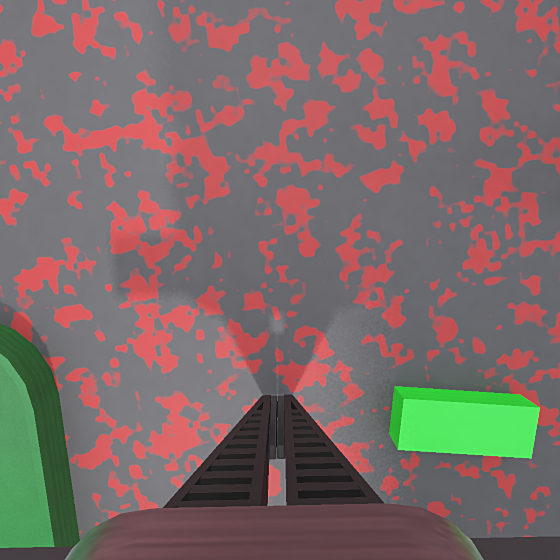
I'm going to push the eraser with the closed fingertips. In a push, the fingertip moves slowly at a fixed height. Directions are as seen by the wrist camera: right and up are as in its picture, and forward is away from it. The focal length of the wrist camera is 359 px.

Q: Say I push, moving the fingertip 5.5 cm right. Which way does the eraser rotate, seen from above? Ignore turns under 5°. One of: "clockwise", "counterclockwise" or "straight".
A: clockwise
